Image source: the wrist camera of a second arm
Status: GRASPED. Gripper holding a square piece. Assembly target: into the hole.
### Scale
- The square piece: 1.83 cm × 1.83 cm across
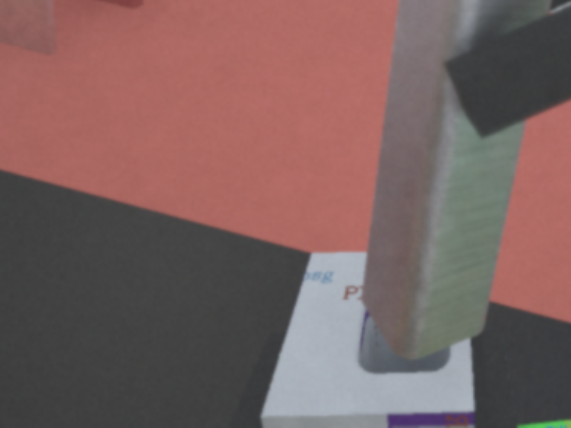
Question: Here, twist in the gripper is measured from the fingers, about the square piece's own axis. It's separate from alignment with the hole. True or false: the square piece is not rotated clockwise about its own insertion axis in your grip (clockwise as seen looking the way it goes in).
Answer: True

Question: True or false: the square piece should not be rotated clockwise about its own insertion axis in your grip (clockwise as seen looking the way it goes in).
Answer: False

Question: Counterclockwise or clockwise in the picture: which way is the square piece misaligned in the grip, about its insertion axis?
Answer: counterclockwise

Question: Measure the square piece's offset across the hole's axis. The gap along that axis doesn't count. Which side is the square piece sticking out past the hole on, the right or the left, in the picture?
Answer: right

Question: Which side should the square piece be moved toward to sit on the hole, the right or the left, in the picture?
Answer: left

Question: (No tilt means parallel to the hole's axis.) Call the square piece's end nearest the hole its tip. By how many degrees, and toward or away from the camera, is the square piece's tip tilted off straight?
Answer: 5 degrees, toward the camera.

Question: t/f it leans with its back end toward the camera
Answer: false

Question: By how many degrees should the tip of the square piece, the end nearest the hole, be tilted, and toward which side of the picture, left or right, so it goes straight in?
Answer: 10° to the right

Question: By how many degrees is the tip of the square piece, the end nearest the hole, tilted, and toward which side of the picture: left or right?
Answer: 10° to the left

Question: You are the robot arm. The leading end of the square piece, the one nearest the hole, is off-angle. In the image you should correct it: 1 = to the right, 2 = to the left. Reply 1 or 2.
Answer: 1

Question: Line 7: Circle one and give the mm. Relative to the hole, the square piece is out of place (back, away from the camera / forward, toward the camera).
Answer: Forward, toward the camera, 15.7 mm

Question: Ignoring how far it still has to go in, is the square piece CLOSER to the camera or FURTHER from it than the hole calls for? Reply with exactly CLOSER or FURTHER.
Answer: CLOSER

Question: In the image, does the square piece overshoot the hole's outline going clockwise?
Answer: No.
